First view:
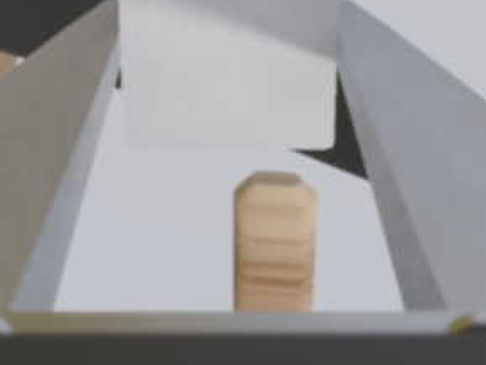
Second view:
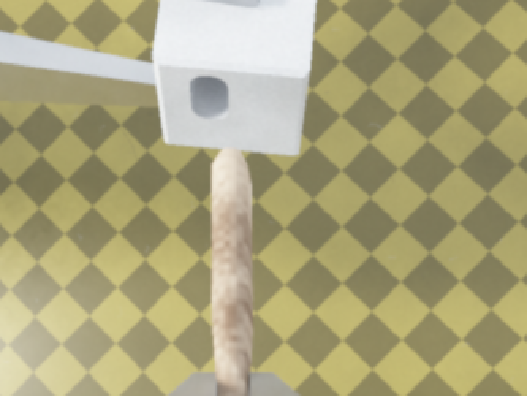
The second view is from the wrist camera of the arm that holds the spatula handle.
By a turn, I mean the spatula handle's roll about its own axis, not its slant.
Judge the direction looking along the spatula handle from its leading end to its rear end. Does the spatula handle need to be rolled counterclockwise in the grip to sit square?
Yes
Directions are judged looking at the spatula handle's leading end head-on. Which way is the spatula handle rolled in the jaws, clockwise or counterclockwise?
Clockwise
